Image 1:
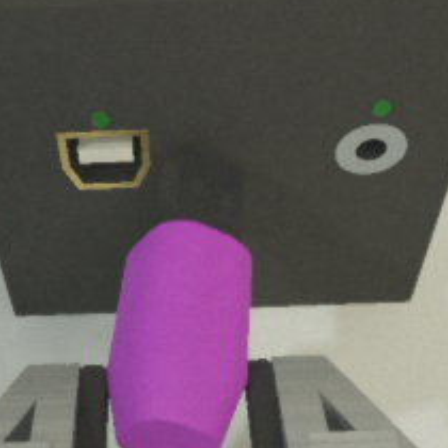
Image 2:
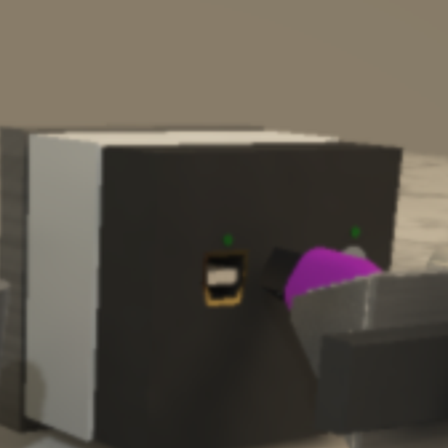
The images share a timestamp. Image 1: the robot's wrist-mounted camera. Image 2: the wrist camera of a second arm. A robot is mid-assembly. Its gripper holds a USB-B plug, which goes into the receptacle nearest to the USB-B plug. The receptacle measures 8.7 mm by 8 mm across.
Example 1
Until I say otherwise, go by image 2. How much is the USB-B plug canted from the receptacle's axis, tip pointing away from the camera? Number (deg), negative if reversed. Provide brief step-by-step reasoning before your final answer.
If it were straight, the USB-B plug would be seen about 41° from end-on
It's seen about 33° from end-on
Its back end leans 41 - 33 = 8° nearer to the camera, so its tip points further from the camera
Answer: 8

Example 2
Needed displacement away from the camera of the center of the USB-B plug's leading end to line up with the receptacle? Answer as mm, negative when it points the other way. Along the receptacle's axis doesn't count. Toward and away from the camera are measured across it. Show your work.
Image 2: tip at (279, 275), receptacle at (224, 277)
Image 1: tip at (198, 171), receptacle at (105, 160)
Let g be the gap along the axis, d the offset away from image 2's camera, and s the offset downward in image 2
s ≈ -2.5 mm
In image 2 it looks 9.7 mm out along the axis: 0.64 g + 0.77 d + 0.01 s = 9.7
In image 1 it looks 10.7 mm across the axis (right is positive): 0.99 d - 0.1 s = 10.7
Solving: g = 2.5 mm, d = 10.6 mm
Answer: -10.6

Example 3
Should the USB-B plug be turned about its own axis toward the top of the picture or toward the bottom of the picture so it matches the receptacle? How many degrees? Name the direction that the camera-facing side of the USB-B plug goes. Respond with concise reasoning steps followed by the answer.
Across its tip, its midline runs from (268, 292) to (289, 257)
Matched to the receptacle, that would run from (277, 295) to (280, 255)
So it's rolled about 31° toward the top of the picture
Answer: 31 degrees down
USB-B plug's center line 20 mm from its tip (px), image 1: (180, 326)
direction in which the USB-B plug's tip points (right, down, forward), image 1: [0.13, -0.68, 0.72]
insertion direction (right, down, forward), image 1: [-0.01, -0.67, 0.74]
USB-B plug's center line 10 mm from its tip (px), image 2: (308, 283)
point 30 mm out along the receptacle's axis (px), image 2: (334, 302)
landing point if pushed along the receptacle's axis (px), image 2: (270, 273)
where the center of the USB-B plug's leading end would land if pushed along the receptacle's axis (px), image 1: (196, 155)

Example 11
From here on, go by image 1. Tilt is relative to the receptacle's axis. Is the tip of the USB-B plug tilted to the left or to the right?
The tip is tilted to the right.

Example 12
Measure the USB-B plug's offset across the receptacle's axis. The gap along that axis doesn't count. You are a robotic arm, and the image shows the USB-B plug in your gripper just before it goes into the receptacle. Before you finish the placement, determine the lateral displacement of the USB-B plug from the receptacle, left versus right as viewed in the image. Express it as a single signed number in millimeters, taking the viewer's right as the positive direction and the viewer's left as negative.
+10.8 mm

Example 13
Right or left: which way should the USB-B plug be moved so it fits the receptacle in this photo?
left

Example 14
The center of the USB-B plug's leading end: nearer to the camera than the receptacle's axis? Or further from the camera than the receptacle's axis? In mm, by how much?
0.5 mm nearer
